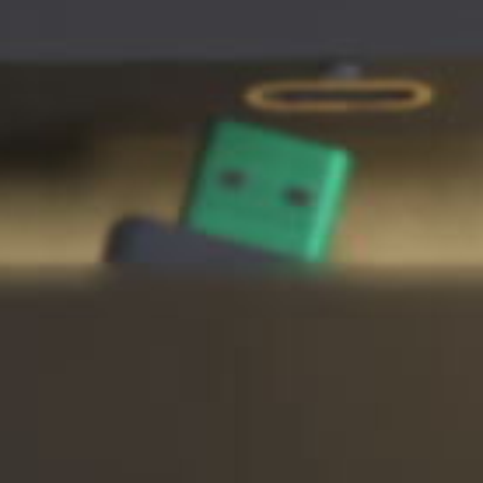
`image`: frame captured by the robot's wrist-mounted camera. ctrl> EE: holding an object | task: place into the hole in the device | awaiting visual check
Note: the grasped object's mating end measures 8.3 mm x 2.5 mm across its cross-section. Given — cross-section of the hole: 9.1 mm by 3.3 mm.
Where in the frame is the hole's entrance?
(339, 95)
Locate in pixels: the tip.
(279, 137)
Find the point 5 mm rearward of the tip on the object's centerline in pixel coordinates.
(255, 222)
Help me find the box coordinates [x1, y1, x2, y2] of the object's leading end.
[207, 115, 351, 159]
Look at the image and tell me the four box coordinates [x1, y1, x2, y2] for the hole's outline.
[258, 86, 419, 104]
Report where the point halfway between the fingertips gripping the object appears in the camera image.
(206, 394)
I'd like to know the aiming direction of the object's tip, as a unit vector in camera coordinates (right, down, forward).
[0.27, -0.91, 0.32]
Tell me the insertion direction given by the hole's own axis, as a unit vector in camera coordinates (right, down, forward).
[0.00, -0.94, 0.33]
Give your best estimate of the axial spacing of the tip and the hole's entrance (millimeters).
3 mm
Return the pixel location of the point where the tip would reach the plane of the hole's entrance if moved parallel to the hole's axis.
(278, 92)
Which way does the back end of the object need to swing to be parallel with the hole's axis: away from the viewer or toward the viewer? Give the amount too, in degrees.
Away, 0.8°
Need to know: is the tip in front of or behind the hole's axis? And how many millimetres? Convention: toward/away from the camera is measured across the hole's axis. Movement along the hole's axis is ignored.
In front, 1 mm
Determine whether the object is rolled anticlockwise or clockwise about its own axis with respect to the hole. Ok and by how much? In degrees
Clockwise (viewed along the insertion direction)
Clockwise, 2.0°
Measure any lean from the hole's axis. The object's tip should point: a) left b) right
a
